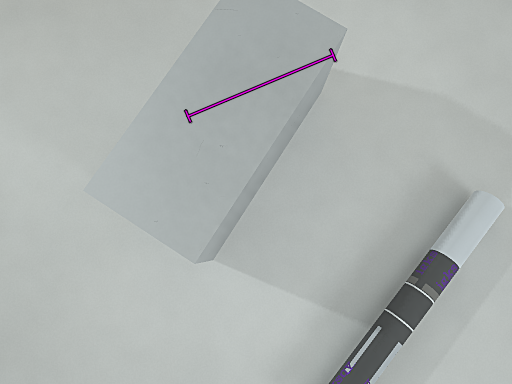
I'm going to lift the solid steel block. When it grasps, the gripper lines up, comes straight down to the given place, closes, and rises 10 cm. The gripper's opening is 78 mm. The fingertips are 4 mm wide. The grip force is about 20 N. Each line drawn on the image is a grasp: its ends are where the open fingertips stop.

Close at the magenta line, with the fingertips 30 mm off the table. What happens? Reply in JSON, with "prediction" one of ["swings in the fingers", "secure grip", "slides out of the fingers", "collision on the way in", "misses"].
{"prediction": "collision on the way in"}
